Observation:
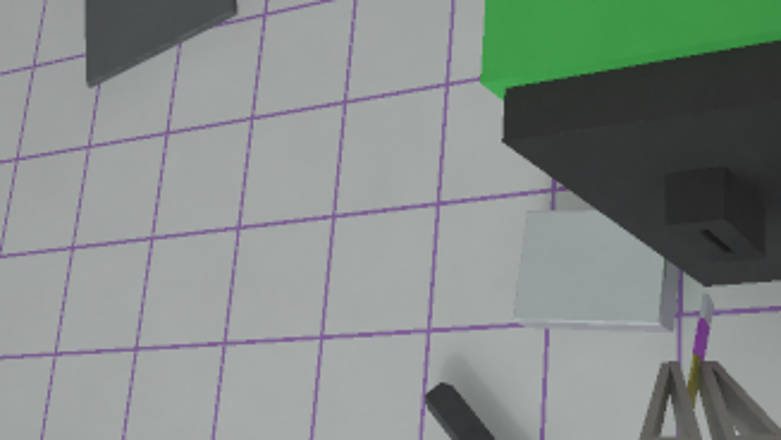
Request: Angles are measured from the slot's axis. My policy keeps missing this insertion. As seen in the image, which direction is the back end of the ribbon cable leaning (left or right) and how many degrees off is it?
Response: Left, 10 degrees
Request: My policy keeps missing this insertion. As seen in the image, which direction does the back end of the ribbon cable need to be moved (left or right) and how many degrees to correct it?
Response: Right, 10 degrees
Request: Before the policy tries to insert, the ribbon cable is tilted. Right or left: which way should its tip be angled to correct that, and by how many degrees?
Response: Left, 10 degrees
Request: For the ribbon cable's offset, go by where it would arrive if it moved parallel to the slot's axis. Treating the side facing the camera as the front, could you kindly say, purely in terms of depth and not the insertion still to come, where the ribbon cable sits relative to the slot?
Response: In front of it
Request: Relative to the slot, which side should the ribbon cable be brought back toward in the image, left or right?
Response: Right
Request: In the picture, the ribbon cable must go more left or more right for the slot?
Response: More right
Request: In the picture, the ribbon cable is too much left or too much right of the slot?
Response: Too much left
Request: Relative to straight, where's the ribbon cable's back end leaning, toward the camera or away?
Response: It's leaning away from the camera.
